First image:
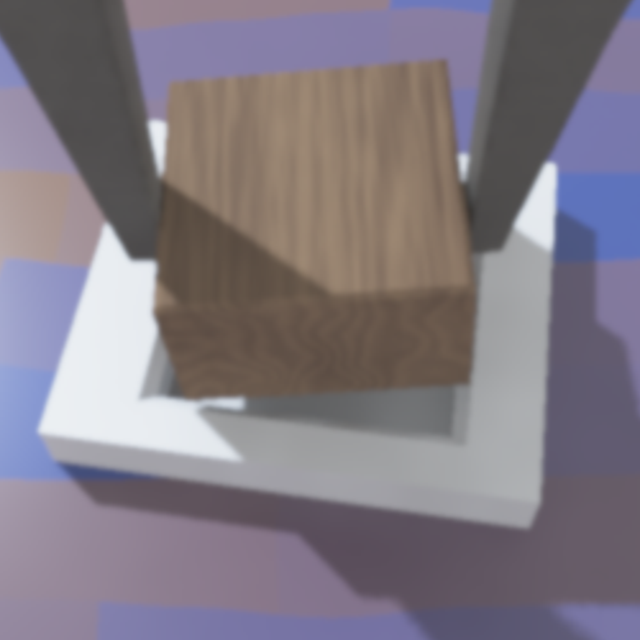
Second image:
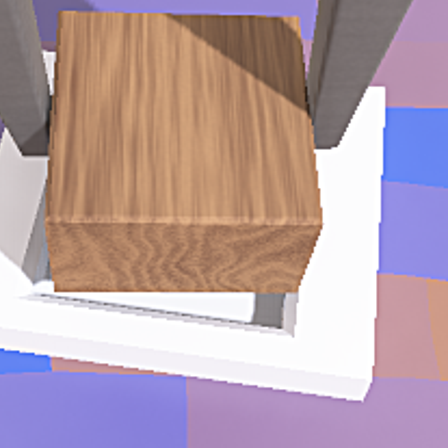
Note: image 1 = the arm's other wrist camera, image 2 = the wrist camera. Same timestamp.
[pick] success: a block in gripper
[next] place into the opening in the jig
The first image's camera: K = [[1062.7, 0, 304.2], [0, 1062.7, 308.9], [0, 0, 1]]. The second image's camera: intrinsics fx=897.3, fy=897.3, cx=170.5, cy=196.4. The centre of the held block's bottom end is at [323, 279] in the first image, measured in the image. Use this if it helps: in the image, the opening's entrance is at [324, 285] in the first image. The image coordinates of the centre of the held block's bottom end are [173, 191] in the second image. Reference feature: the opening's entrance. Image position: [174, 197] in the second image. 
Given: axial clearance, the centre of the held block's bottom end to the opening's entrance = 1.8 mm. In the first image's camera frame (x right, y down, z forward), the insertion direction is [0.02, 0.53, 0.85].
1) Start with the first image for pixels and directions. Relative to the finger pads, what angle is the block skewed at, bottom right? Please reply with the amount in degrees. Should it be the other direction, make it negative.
4
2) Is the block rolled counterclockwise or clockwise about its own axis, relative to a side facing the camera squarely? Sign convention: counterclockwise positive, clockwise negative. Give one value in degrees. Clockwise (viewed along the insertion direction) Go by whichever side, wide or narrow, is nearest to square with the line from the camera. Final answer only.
-5
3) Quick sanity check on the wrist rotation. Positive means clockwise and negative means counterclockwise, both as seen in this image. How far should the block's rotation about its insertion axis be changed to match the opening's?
10°
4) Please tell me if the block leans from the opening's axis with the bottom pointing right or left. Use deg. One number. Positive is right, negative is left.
4
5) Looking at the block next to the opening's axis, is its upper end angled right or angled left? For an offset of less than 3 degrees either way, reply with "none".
left
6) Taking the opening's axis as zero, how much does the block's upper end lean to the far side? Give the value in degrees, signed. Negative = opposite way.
1
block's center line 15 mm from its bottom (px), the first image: [314, 215]
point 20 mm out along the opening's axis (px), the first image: [322, 201]
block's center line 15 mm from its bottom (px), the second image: [179, 140]
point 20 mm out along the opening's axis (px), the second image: [171, 127]
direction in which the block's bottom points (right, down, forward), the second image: [-0.05, 0.52, 0.85]
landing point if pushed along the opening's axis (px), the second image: [174, 197]
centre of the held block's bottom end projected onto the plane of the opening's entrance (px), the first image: [324, 286]
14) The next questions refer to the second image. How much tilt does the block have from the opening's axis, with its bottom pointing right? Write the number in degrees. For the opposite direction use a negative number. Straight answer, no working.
-4
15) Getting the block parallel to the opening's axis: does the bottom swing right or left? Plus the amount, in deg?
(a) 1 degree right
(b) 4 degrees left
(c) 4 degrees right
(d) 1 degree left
c
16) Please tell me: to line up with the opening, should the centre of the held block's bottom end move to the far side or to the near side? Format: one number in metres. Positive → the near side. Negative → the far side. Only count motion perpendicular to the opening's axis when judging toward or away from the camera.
0.0001
